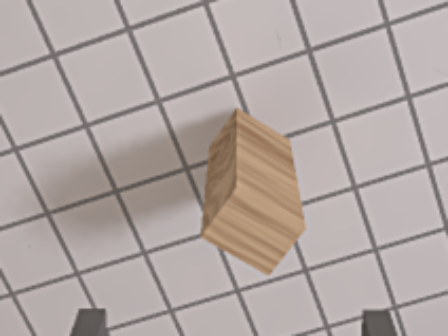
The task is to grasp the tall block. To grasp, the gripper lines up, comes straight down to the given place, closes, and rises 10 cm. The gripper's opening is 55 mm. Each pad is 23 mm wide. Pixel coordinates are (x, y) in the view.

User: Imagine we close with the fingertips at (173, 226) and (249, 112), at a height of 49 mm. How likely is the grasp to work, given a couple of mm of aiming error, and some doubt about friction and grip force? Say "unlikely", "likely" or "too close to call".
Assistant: likely
